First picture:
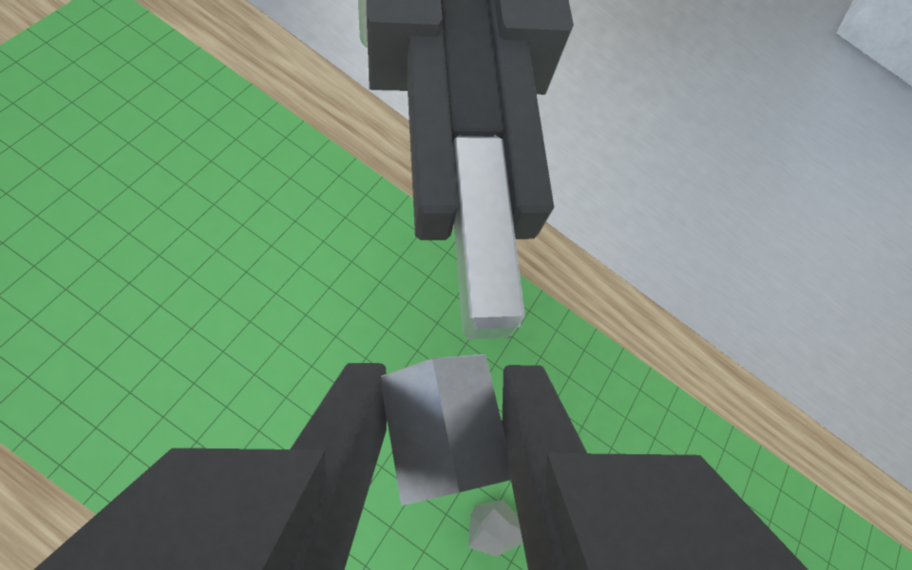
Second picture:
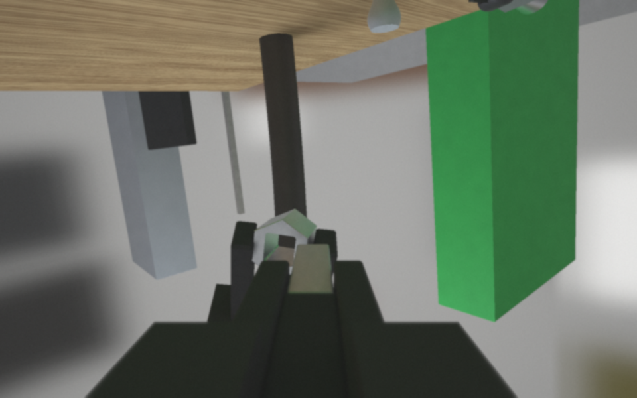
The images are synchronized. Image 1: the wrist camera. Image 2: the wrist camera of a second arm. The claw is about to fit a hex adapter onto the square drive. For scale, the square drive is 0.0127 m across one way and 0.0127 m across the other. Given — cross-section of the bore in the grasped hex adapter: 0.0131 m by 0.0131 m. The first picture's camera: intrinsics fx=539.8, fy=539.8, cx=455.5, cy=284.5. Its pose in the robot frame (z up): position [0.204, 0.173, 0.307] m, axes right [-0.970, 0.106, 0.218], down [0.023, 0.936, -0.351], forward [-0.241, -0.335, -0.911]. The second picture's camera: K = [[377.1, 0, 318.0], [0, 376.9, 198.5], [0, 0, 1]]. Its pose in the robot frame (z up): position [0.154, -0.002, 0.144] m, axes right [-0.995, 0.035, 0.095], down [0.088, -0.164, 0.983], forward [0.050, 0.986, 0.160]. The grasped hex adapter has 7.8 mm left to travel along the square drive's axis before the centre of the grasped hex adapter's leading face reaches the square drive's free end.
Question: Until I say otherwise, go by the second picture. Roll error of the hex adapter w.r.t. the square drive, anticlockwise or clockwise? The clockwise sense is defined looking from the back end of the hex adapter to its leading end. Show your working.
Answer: Across its leading end, its midline runs from (252, 245) to (306, 254)
Matched to the square drive, that would run from (252, 248) to (306, 250)
So it's rolled about 7° anticlockwise
=> Anticlockwise
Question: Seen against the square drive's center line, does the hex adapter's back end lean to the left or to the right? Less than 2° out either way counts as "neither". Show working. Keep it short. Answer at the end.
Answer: Leading end at (279, 249)
20 mm back along its center line: (289, 238)
If it were straight, that would be at (283, 238)
The difference has a component of 5.8 px to the right
At about 2.13 px/mm, that's 5.8 / 2.13 = 2.7 mm
Its back end leans asin(2.7 / 20) = 8° that way, so its leading end points to the left
=> Right
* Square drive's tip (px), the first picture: (493, 333)
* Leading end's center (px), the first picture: (433, 371)
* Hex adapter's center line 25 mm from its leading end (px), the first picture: (457, 487)
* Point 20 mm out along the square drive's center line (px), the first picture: (502, 421)
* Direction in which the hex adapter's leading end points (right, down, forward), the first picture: [-0.21, -0.92, 0.34]
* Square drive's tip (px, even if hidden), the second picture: (312, 258)
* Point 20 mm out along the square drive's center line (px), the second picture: (313, 245)
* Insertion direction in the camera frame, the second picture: [0.00, 0.15, -0.99]
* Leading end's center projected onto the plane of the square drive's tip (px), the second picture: (277, 255)
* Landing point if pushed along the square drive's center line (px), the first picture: (431, 337)
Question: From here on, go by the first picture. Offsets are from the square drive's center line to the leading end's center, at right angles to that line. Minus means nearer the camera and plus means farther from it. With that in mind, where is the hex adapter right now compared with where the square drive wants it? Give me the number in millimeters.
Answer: -0.9 mm
